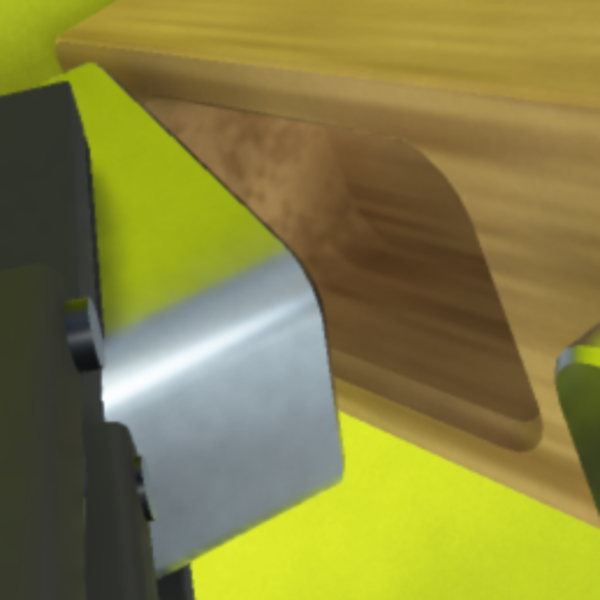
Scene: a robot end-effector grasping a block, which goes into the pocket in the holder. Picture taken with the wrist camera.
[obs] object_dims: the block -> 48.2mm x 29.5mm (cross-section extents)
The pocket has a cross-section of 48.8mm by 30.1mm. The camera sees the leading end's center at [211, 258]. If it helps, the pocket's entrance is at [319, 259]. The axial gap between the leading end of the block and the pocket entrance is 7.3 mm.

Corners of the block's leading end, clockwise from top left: [88, 52], [319, 274], [349, 491], [135, 247]
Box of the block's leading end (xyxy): [88, 52, 349, 491]
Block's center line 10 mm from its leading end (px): [125, 299]
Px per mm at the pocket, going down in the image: 10.0
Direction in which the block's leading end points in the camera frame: [0.89, -0.41, 0.21]
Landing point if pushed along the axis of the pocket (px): [264, 221]
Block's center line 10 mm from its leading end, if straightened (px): [135, 310]
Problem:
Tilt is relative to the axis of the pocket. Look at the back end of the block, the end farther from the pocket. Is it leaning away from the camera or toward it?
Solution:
Away
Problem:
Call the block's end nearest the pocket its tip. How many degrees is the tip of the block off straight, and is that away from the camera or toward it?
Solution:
5°, toward the camera
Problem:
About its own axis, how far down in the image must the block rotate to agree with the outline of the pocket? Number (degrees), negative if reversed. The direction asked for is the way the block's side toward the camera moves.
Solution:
-18
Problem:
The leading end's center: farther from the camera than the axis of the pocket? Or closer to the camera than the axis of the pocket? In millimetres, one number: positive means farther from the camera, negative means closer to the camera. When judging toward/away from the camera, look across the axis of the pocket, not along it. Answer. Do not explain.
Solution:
+5.7
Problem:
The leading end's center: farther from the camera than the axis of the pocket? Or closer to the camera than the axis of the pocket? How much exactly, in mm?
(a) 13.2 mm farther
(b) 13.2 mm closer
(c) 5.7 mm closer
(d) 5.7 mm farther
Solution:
d
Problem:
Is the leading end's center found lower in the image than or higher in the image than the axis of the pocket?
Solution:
Higher
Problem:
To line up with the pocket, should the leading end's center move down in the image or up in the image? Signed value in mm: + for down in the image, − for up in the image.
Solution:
+6.3
